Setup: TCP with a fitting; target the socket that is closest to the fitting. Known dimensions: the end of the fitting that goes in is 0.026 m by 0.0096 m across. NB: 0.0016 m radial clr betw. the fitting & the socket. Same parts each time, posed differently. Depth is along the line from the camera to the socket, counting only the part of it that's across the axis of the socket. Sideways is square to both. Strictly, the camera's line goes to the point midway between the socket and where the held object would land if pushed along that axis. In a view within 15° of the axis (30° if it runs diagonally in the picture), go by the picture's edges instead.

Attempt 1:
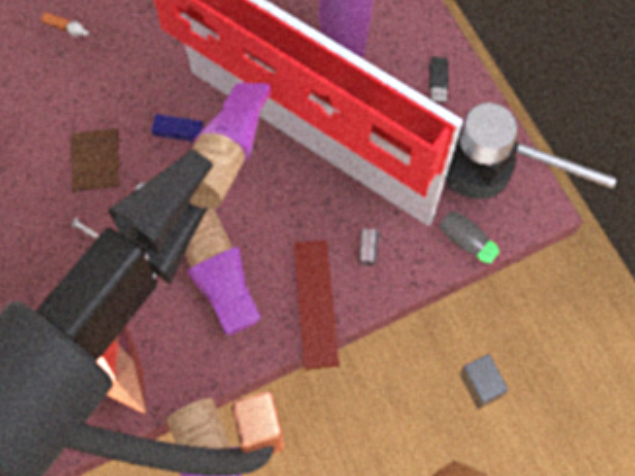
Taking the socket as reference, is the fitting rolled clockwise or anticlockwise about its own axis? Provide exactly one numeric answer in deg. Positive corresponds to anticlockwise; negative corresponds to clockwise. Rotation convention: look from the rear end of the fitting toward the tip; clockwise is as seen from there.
25

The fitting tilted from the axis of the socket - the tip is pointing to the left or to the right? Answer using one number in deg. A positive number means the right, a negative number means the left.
-9

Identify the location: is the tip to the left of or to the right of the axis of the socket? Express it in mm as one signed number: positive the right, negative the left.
9.3

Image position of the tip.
(254, 88)

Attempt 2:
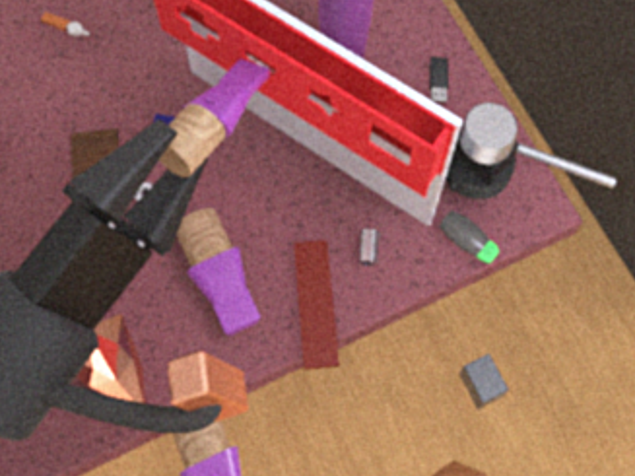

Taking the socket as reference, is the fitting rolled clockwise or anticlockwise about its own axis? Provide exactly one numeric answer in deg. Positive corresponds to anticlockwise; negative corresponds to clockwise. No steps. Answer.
24

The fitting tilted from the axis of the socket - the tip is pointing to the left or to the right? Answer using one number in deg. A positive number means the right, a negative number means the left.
3

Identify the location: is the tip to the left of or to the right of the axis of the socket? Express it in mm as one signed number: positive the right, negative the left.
1.6

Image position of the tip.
(256, 68)

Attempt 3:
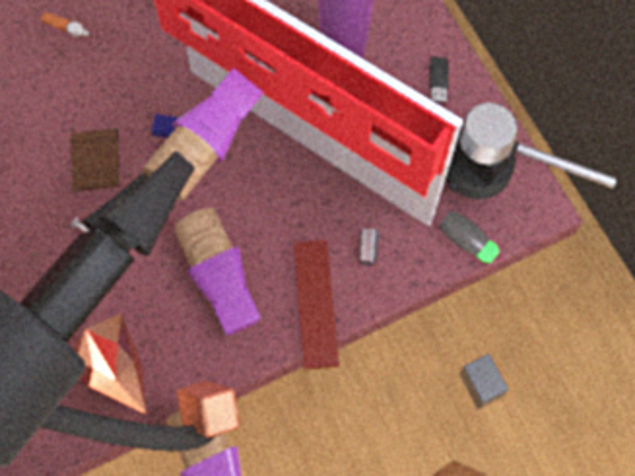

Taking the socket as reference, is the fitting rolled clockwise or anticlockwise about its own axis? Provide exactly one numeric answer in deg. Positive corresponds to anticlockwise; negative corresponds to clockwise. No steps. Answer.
-19

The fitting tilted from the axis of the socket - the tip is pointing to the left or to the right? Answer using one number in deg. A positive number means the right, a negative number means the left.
-1

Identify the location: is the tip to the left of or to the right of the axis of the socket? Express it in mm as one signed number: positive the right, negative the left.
3.0

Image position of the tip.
(247, 82)

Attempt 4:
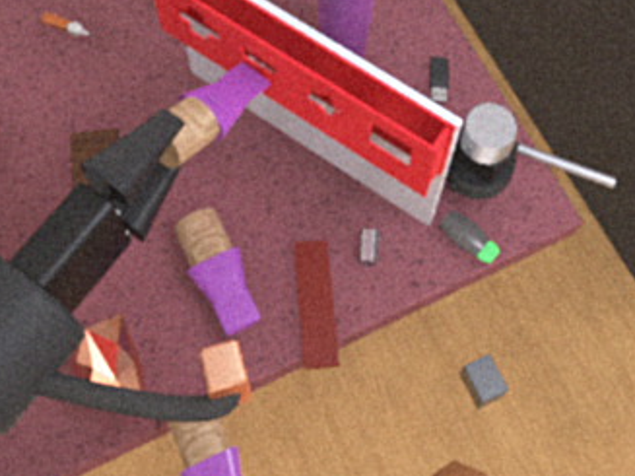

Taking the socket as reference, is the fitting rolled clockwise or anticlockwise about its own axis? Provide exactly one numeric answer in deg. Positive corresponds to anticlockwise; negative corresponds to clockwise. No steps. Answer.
0

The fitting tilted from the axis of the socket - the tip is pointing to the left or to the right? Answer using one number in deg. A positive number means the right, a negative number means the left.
11

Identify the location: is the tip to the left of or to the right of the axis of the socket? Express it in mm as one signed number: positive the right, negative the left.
4.8

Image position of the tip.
(255, 76)

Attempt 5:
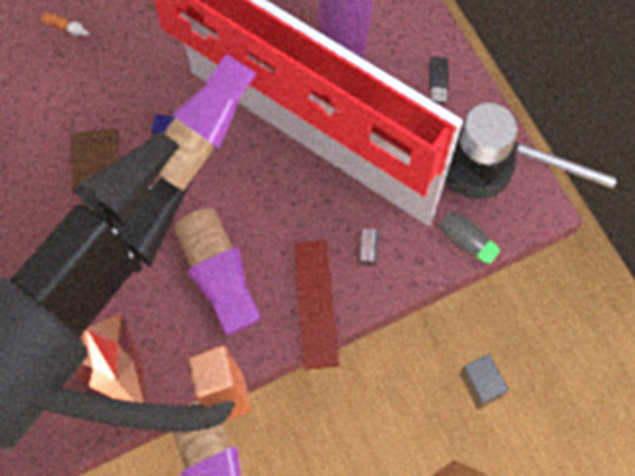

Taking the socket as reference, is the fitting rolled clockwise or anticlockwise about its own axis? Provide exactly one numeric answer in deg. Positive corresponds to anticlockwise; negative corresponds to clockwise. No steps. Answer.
10

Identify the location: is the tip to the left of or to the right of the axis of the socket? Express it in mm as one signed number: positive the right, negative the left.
-6.1

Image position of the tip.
(242, 65)

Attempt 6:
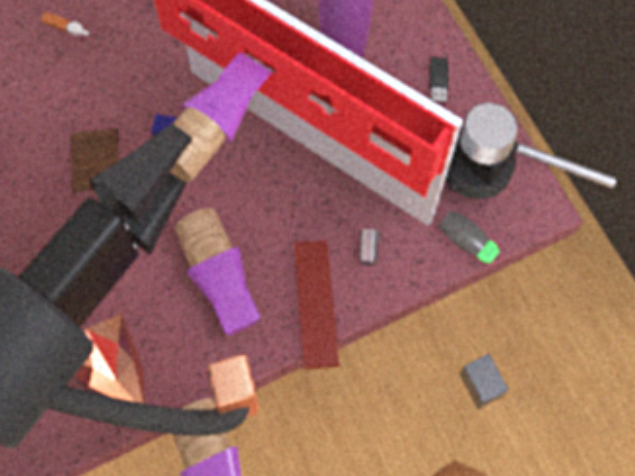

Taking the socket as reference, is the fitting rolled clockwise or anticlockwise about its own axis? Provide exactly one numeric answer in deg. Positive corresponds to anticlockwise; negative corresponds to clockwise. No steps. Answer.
0

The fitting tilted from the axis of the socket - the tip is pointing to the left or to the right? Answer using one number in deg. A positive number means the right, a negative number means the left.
0

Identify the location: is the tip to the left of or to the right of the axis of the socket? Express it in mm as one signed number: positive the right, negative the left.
0.0

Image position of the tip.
(255, 65)
